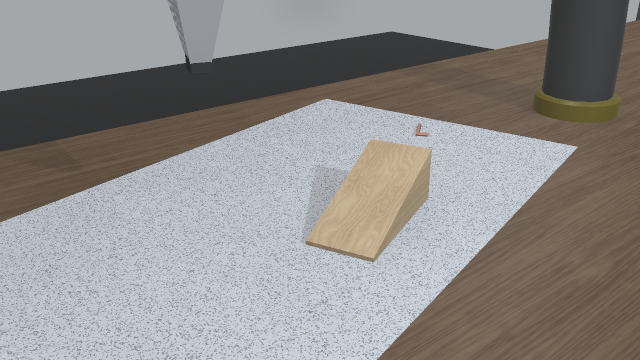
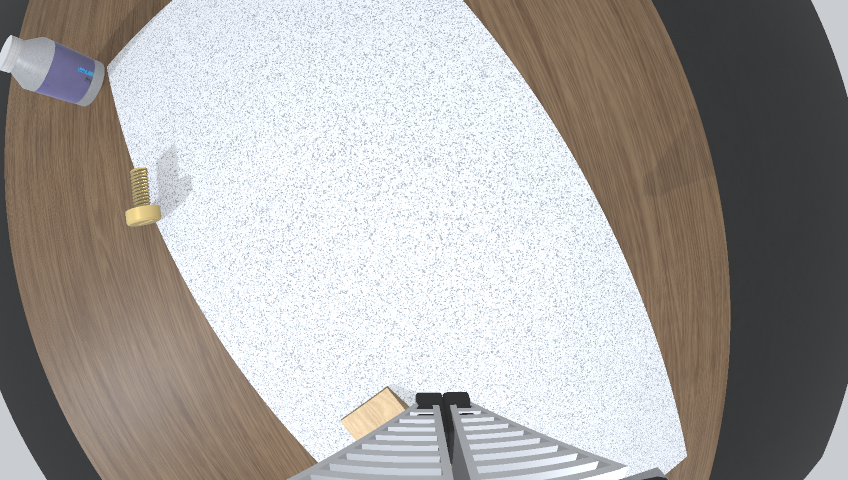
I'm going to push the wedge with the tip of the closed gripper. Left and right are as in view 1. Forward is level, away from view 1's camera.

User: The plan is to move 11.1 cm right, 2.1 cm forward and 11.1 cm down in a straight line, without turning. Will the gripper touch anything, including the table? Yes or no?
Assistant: Yes
